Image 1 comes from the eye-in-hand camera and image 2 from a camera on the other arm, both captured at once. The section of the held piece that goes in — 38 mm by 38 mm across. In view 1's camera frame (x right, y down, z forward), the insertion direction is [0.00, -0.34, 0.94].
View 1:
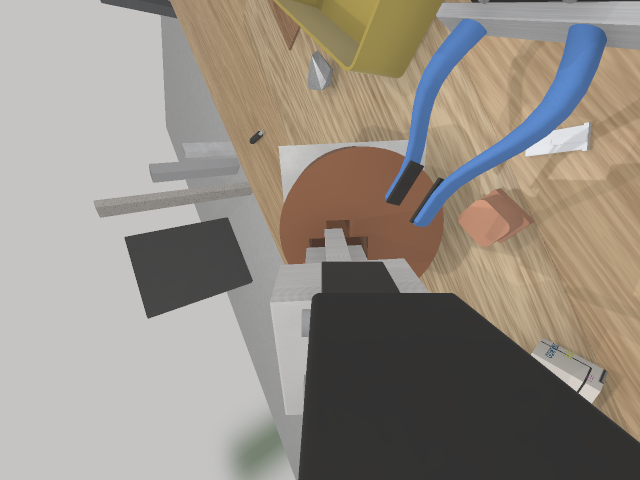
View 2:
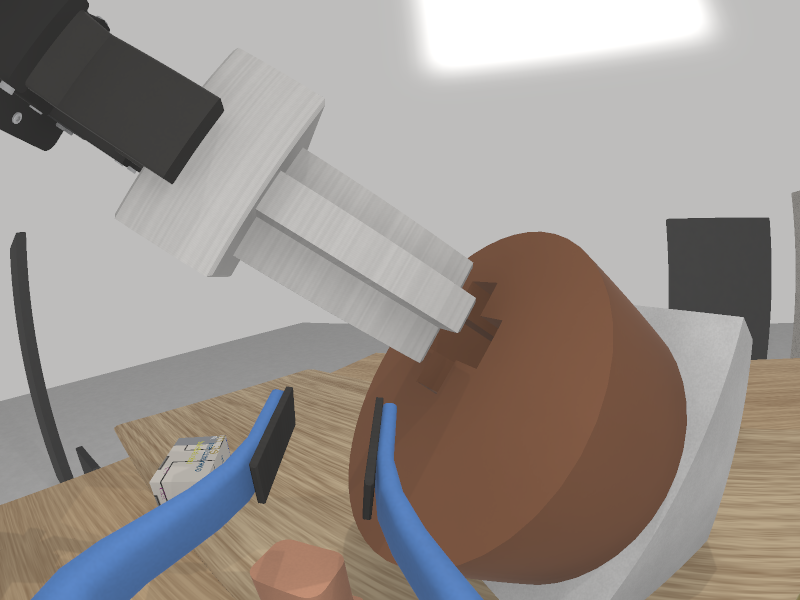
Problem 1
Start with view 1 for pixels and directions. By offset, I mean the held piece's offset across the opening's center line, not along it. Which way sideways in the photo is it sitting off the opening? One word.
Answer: left
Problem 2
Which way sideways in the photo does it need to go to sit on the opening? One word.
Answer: right
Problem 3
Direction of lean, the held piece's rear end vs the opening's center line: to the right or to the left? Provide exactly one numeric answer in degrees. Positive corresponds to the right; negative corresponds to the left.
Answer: 1
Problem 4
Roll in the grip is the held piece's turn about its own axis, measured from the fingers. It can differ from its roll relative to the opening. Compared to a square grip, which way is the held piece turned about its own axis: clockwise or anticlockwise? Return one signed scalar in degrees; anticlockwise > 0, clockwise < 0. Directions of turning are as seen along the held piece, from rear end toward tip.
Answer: 3
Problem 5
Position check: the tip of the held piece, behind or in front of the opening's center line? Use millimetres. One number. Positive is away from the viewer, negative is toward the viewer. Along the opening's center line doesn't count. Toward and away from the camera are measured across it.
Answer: 0.0
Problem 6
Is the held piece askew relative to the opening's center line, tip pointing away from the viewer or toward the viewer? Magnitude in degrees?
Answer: toward, 1 degree
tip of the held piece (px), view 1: (334, 253)
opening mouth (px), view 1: (338, 248)
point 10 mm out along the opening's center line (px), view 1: (339, 253)
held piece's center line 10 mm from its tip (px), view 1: (335, 259)
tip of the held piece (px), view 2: (442, 312)
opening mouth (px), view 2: (456, 334)
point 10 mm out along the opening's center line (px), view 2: (434, 320)
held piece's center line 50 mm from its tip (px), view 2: (316, 233)
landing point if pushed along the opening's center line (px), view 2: (460, 324)
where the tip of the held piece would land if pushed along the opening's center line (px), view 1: (333, 249)
